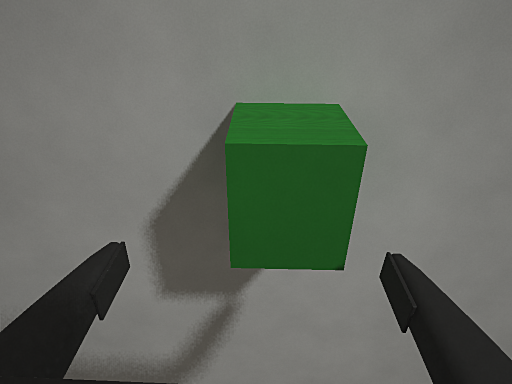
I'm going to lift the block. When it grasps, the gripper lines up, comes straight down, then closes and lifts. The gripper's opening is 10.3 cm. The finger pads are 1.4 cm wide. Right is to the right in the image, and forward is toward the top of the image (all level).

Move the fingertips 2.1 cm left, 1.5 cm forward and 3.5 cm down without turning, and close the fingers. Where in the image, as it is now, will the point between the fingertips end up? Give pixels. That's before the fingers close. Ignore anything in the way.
(213, 183)

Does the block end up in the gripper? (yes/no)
no
